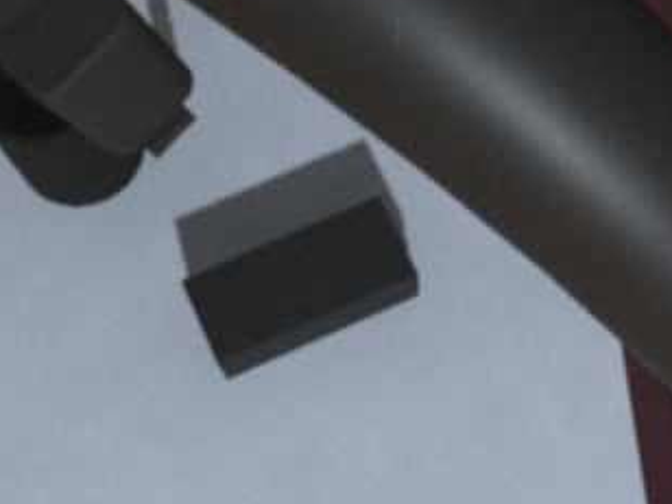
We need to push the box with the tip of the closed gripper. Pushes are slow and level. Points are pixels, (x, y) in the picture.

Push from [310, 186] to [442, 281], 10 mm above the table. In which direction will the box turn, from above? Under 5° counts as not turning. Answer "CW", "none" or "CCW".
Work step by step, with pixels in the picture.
In the picture, it goes mostly right.
The center of mass is at [302, 288]. Projected to the push's height, it's at [304, 292].
The push's line passes above the center of mass.
Pushing right, above the center of mass, turns it clockwise.
Answer: CW
